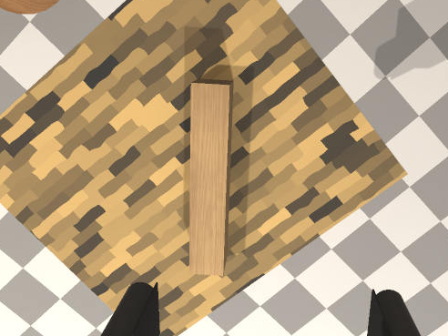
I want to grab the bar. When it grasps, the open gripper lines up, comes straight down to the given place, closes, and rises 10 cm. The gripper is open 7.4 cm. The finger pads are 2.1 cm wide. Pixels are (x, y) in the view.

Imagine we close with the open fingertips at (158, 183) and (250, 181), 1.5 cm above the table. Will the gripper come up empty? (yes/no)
no
